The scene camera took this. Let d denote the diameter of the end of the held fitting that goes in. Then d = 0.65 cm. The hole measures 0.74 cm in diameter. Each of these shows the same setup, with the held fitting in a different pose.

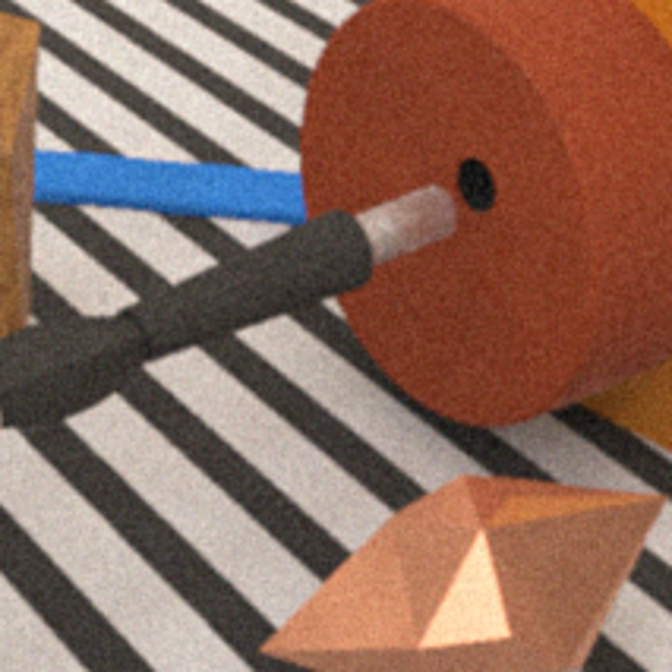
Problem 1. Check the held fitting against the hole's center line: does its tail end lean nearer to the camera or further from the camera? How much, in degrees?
2° nearer

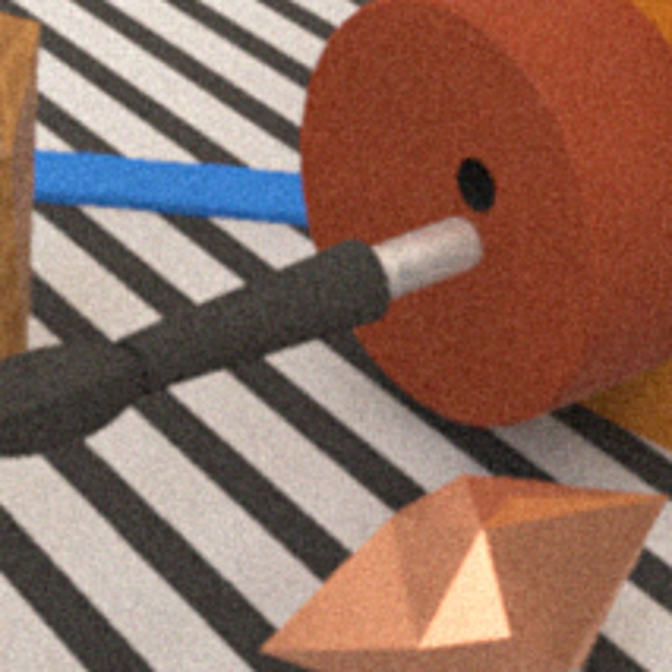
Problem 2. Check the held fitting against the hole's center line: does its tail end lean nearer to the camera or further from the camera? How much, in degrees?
1° further
